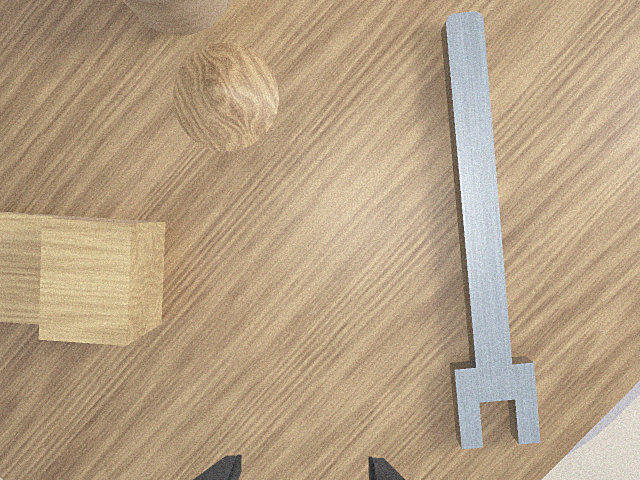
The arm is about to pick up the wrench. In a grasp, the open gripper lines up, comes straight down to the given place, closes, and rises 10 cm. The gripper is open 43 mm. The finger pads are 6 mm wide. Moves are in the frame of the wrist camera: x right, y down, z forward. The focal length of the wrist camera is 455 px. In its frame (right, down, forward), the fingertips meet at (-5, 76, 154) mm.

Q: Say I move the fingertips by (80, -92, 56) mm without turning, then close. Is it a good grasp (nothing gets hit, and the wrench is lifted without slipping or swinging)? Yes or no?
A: Yes

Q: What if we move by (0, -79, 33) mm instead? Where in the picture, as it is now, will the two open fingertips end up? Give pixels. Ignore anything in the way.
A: (255, 232) and (359, 232)
